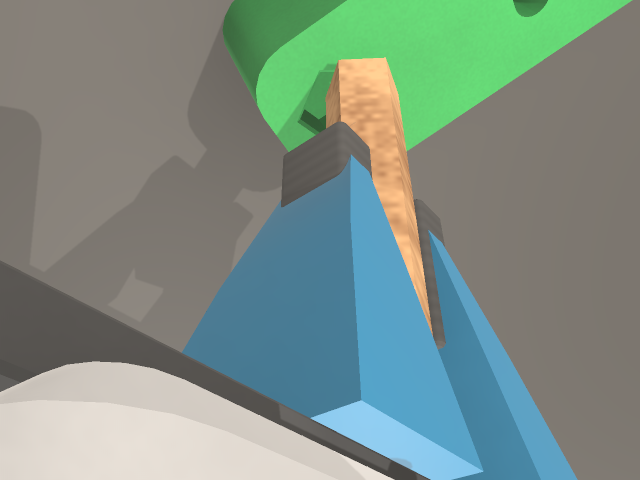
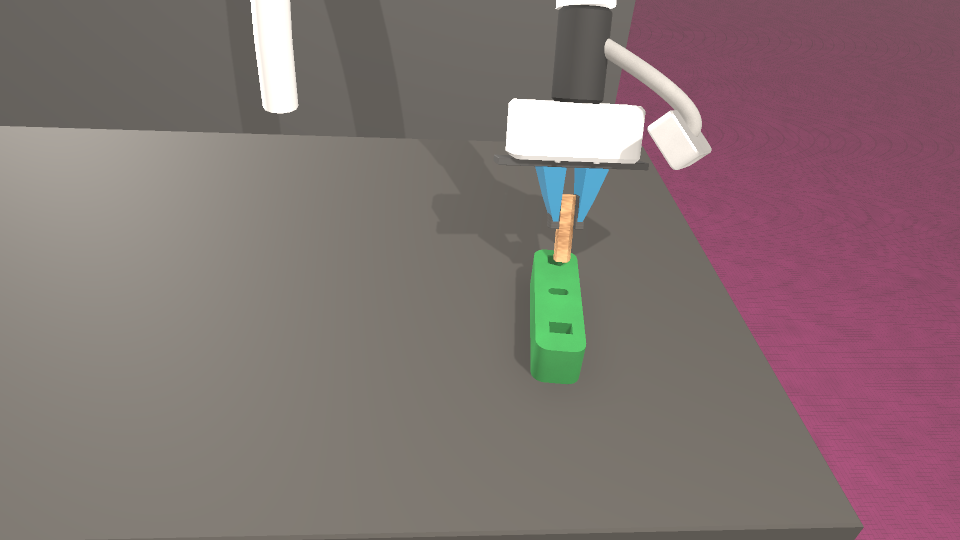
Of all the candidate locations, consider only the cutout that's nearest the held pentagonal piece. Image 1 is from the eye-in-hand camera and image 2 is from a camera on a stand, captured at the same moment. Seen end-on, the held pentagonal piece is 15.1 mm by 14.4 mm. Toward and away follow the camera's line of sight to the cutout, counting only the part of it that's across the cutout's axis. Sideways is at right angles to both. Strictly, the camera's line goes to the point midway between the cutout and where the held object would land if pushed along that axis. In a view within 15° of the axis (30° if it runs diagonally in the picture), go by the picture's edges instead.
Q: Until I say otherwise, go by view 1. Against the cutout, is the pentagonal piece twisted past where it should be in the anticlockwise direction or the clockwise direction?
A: anticlockwise
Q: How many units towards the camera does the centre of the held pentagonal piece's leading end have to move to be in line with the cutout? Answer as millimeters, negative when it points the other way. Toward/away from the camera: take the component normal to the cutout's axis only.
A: -3
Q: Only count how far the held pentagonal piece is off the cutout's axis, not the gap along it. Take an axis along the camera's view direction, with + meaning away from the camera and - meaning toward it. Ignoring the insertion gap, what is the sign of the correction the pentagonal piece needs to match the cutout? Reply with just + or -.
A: +
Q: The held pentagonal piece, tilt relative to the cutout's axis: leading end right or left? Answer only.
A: right
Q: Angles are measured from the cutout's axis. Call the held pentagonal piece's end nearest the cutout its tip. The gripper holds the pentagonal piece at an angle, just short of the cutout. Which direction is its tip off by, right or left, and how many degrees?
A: Right, 21 degrees
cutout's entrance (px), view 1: (341, 106)
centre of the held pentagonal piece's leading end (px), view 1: (361, 85)
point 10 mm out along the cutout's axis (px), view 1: (358, 128)
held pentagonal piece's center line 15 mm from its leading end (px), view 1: (365, 133)
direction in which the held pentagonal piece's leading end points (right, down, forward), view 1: [-0.01, -0.77, 0.64]
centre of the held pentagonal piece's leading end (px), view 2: (561, 260)
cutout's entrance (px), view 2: (556, 259)
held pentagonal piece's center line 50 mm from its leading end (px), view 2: (566, 205)
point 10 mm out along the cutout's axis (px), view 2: (558, 250)
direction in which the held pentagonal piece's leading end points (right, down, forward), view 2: [-0.06, 0.96, 0.28]
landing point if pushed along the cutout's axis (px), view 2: (560, 263)
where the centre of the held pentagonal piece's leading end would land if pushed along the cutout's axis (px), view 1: (355, 78)
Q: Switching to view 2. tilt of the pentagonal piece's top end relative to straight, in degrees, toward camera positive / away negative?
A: -20°
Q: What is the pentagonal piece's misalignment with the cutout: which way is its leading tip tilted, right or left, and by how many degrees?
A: Right, 4 degrees
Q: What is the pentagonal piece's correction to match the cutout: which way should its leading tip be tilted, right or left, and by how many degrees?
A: Left, 4 degrees
